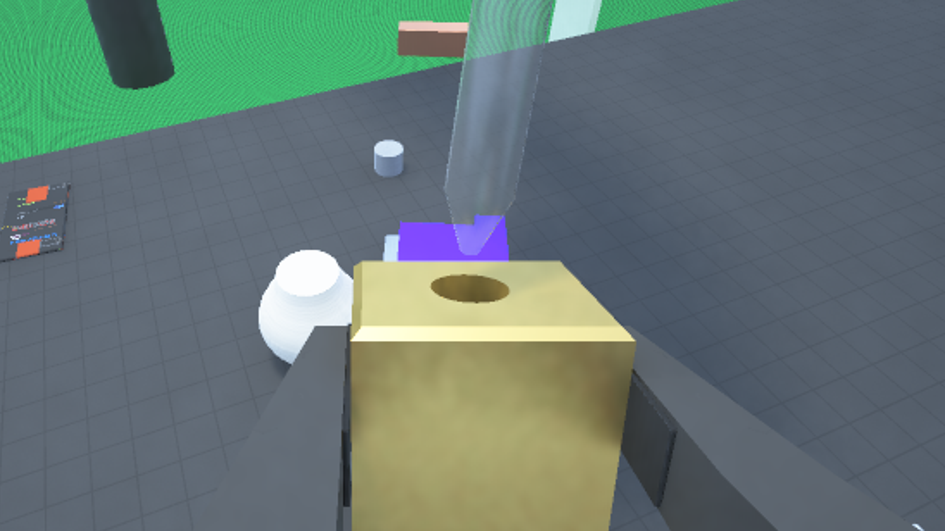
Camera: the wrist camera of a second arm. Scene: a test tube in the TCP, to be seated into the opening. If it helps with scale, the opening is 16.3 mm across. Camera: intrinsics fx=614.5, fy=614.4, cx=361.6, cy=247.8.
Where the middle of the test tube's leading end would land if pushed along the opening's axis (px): (466, 295)
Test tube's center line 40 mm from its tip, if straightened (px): (480, 38)
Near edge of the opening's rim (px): (469, 302)
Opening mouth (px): (469, 287)

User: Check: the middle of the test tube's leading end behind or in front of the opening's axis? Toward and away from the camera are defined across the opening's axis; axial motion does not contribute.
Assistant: In front

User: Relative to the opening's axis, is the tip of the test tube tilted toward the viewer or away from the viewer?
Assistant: Away

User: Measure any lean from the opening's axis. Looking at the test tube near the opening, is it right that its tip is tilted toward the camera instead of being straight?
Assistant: No
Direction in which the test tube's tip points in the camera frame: [-0.10, 0.93, 0.35]
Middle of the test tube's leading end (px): (469, 252)

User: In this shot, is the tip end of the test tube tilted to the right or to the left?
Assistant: It's tilted to the left.

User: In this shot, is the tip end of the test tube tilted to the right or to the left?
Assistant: It's tilted to the left.
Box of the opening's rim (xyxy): [430, 274, 509, 302]
